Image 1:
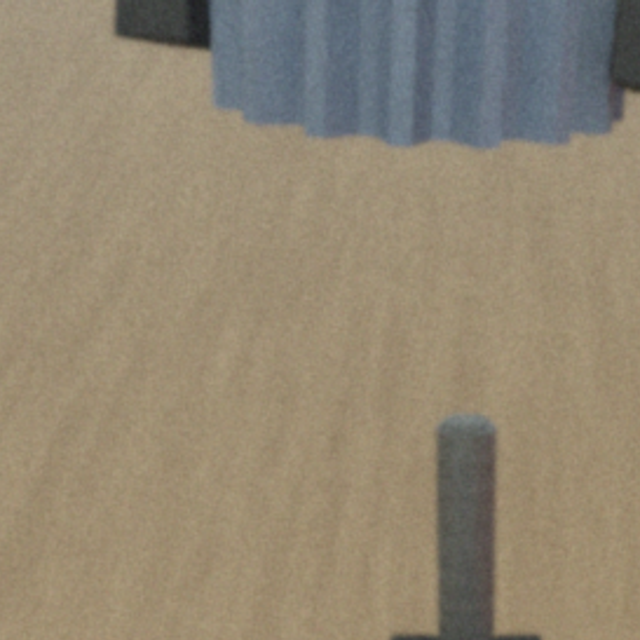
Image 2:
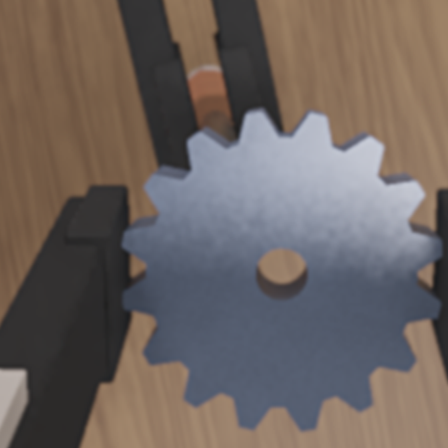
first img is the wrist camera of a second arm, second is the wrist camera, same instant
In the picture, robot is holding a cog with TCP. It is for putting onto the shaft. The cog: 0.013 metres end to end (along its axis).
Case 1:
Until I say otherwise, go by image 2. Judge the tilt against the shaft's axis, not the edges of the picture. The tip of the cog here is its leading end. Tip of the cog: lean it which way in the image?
Left
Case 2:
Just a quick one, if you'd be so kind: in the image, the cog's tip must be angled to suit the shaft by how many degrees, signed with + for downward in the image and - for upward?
-3.1°
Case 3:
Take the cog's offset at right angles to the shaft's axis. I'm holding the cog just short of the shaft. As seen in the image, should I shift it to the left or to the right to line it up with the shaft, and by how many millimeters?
To the left, 6.5 mm
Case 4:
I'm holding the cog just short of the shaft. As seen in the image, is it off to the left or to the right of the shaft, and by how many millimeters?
To the right, 6.5 mm
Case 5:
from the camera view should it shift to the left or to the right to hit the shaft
to the left
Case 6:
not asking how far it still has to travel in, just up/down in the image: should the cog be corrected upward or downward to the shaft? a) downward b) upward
b
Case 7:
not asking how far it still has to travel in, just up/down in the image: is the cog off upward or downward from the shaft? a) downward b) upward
a
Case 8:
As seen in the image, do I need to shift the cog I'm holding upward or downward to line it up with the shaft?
upward
